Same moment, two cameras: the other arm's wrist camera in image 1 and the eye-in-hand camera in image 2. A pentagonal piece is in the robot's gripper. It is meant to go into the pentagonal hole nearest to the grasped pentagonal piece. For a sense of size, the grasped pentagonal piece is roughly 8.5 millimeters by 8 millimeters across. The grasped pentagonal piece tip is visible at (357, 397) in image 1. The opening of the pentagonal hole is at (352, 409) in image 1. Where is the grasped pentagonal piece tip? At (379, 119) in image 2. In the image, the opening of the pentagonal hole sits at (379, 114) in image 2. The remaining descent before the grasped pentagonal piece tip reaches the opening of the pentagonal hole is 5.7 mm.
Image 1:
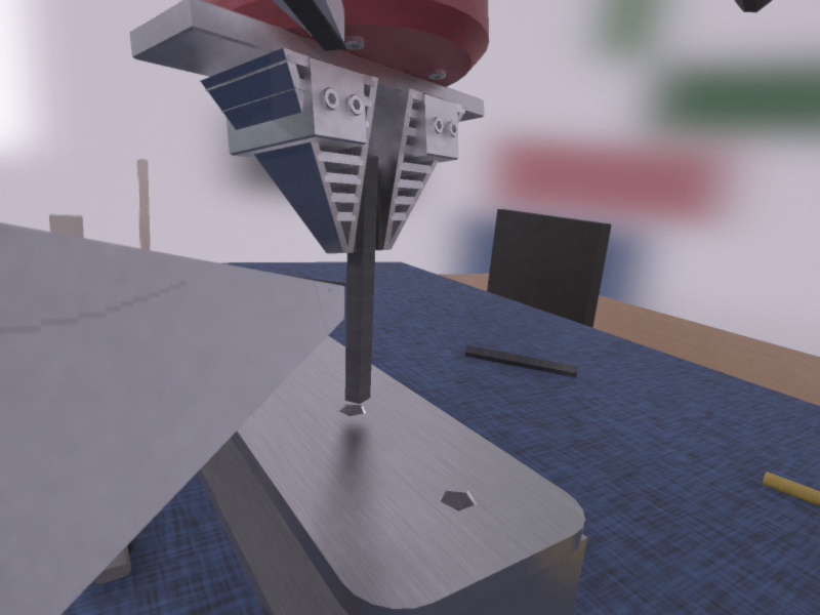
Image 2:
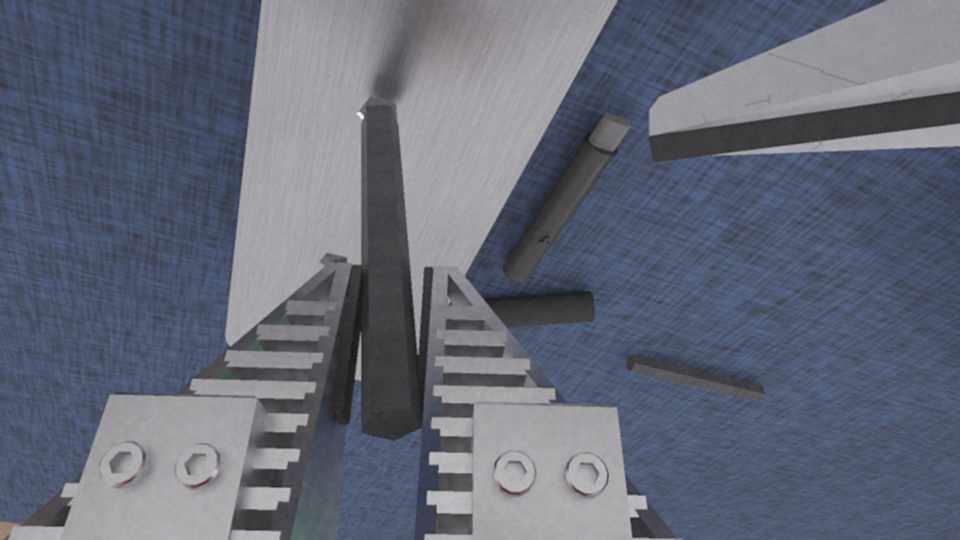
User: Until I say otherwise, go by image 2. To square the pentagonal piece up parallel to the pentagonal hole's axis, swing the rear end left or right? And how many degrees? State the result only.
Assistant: left, 7°
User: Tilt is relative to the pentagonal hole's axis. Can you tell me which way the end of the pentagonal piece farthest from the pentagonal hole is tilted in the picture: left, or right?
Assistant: Right
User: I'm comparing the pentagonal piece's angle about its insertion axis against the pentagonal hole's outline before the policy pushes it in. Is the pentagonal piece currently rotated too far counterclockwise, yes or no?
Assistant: Yes.
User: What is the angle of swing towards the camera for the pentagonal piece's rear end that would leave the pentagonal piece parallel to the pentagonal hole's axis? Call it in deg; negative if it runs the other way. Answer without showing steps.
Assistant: -5
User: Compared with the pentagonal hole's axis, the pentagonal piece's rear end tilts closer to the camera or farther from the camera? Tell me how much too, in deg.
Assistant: closer, 5°
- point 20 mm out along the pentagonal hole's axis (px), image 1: (355, 353)
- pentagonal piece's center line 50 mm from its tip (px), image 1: (360, 251)
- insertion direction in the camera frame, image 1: [-0.09, 0.97, 0.24]
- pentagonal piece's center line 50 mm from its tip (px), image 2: (386, 279)
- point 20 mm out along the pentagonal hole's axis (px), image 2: (368, 169)
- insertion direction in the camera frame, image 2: [0.01, -0.75, 0.66]
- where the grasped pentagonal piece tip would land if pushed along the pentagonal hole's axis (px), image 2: (382, 105)
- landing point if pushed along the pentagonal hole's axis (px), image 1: (355, 412)
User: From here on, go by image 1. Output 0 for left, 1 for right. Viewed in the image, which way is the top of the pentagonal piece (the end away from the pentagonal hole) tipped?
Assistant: 0
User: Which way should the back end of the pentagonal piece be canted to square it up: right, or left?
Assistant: It should be canted right.
